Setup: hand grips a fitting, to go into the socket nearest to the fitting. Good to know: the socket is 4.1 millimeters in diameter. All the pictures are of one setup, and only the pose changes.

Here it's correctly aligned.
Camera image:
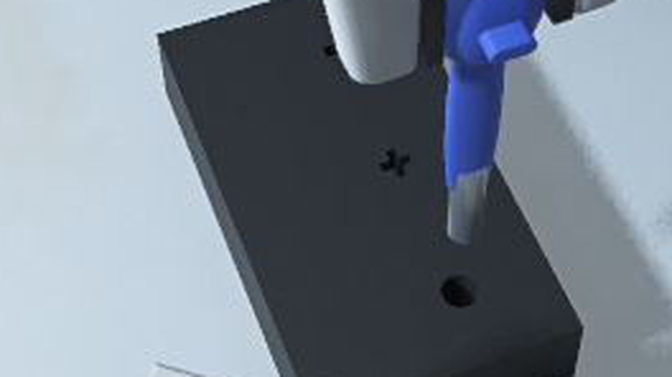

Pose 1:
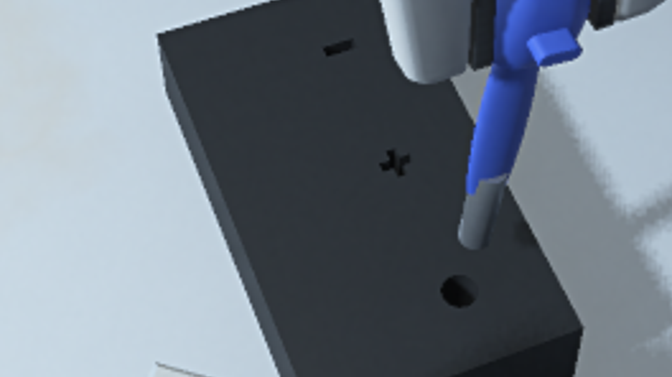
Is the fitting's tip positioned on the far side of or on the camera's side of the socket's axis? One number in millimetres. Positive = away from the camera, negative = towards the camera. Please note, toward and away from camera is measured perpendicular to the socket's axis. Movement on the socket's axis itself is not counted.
3.6
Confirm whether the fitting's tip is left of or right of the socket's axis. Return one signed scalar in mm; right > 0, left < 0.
1.1
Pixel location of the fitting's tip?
[474, 236]
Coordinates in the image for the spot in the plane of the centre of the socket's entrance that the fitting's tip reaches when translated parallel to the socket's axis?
[472, 263]
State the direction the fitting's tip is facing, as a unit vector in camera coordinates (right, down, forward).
[-0.12, 0.65, 0.75]

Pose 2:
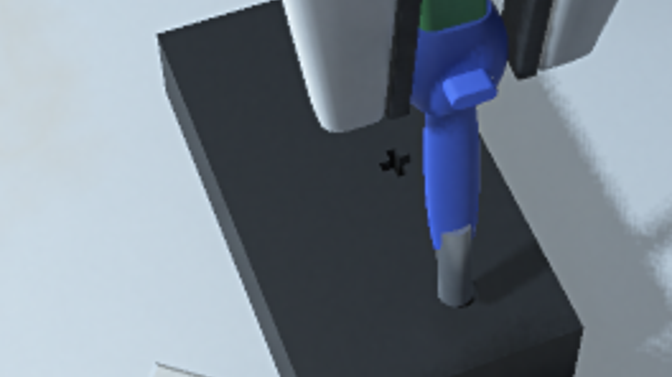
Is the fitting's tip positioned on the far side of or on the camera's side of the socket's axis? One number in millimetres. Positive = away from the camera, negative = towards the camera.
-2.1
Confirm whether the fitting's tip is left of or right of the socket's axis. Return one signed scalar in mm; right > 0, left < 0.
-0.4
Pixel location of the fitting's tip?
[455, 293]
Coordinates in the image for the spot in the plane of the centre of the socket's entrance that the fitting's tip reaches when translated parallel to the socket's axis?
[454, 308]
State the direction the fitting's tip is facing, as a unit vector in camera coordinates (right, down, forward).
[0.03, 0.70, 0.71]

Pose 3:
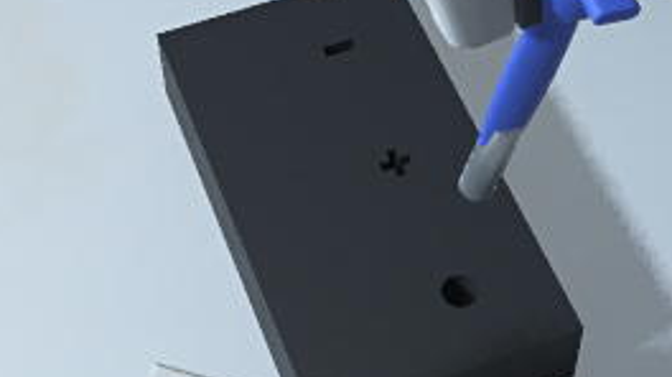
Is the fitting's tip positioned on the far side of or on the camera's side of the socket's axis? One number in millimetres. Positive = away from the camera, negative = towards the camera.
0.8
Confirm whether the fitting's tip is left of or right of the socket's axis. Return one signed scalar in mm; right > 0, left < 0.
0.8
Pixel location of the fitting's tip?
[476, 187]
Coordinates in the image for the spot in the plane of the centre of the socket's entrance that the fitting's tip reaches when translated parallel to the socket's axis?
[467, 285]
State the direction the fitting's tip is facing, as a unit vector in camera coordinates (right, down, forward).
[-0.22, 0.58, 0.78]
